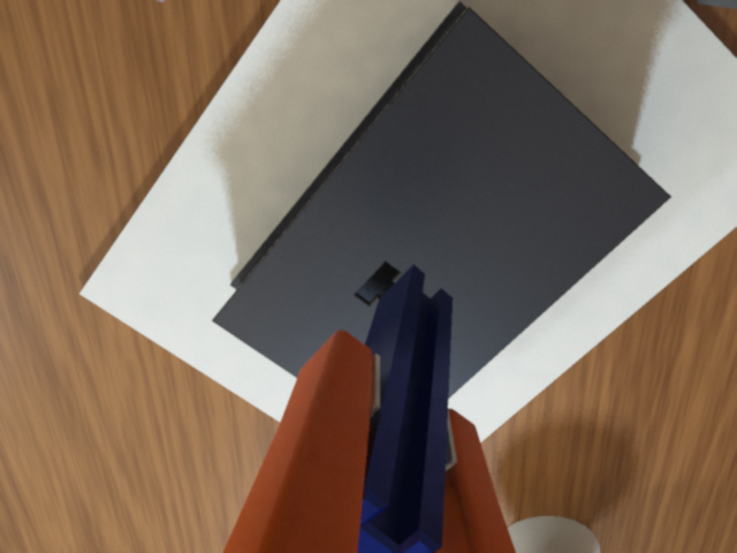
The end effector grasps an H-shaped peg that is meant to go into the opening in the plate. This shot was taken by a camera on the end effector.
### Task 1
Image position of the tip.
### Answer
(415, 297)
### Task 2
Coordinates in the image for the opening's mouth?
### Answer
(388, 292)
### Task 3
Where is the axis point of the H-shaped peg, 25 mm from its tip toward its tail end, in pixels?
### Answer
(407, 340)
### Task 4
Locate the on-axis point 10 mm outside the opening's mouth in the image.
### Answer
(388, 307)
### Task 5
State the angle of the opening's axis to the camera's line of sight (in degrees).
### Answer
27.8
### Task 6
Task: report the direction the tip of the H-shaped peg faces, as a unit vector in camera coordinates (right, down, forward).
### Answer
[0.14, -0.36, 0.92]
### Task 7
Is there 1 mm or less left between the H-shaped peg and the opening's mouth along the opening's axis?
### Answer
no
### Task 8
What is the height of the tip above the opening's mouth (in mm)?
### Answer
34.0
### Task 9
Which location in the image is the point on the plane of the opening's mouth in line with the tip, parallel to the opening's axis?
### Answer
(412, 245)
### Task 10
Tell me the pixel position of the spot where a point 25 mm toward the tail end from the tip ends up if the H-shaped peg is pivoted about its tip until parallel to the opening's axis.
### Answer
(419, 350)
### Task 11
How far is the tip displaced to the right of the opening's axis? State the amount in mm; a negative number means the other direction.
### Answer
7.7
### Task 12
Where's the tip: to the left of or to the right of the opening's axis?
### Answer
right
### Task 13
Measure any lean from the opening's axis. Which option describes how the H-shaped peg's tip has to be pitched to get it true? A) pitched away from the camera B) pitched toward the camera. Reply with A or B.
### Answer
B
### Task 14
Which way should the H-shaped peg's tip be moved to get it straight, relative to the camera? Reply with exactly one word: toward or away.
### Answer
toward
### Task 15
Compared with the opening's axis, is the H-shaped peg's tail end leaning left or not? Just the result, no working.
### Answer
yes
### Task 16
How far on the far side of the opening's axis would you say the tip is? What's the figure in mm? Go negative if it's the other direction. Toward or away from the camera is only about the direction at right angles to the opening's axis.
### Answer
-16.3
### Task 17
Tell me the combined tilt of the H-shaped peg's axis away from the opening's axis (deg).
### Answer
7.9
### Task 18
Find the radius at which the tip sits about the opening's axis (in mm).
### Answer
18.0
